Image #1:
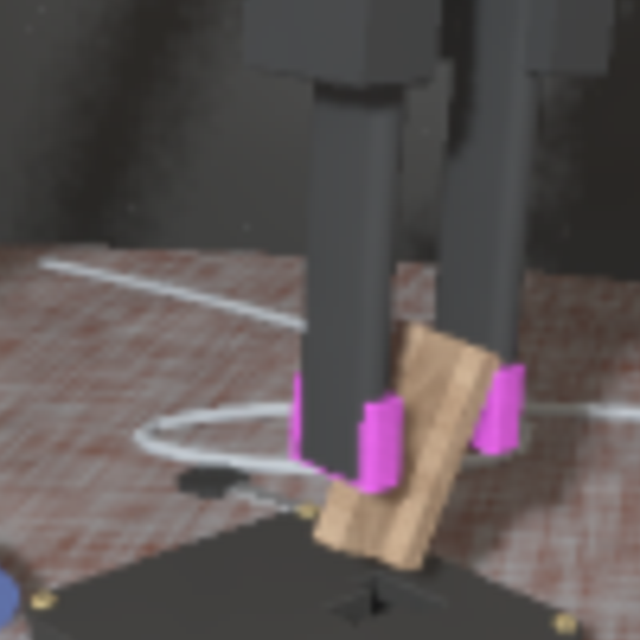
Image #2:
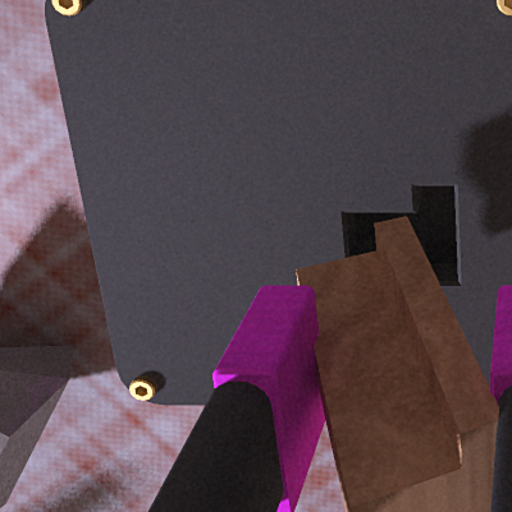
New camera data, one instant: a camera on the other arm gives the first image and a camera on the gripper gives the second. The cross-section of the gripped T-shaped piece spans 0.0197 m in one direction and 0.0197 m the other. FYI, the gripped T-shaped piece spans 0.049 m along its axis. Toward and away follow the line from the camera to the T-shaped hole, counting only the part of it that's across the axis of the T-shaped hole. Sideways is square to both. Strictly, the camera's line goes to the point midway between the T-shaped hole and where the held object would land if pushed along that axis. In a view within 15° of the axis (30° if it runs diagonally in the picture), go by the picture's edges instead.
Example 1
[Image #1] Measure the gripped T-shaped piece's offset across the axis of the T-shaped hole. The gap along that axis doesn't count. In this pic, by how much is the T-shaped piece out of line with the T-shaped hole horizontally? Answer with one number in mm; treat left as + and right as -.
+4.5 mm

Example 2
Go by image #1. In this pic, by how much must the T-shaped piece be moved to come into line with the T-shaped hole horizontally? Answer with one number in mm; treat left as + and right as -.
-4.5 mm

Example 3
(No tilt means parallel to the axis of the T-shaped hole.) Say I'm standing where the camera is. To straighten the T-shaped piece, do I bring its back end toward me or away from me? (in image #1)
Toward

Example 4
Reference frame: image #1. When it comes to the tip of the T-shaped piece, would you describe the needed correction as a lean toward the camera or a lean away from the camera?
Away

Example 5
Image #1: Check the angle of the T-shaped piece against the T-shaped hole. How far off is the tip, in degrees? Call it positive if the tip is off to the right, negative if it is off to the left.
-19°

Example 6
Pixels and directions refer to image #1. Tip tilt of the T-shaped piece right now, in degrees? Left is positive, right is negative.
+19°

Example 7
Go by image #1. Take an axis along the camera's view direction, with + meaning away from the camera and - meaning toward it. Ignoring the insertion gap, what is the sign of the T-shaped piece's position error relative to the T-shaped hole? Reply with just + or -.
-

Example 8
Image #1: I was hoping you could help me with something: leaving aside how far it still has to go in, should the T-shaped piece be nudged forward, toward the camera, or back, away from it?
back
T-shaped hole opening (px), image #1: (376, 599)
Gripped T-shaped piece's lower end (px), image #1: (356, 548)
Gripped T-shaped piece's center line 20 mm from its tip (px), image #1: (390, 461)
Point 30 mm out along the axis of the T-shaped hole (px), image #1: (379, 471)
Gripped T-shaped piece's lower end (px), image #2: (355, 274)
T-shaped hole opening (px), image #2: (401, 236)
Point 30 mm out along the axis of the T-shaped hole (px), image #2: (369, 336)
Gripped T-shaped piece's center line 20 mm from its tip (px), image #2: (380, 349)
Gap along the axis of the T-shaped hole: 13.7 mm
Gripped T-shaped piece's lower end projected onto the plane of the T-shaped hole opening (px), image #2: (371, 234)
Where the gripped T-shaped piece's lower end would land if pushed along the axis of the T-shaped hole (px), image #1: (355, 606)
